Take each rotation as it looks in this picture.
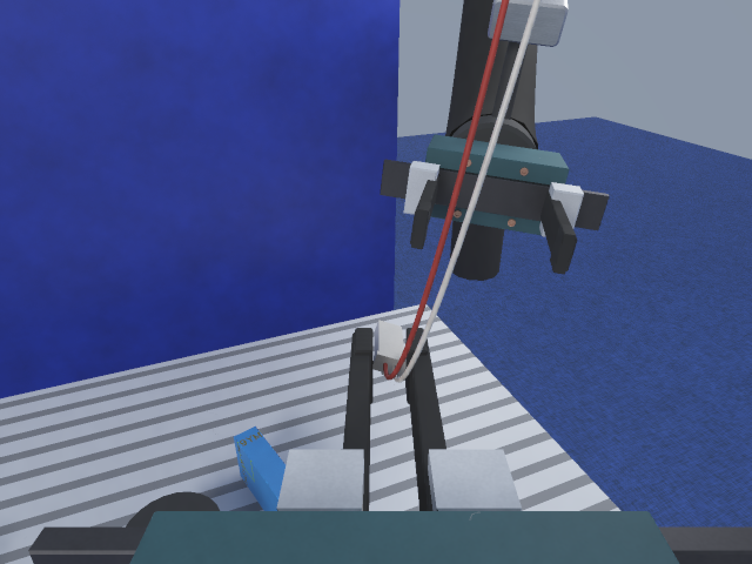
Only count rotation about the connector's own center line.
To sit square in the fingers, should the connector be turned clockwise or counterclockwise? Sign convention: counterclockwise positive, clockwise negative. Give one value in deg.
18.2
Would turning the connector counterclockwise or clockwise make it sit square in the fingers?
counterclockwise
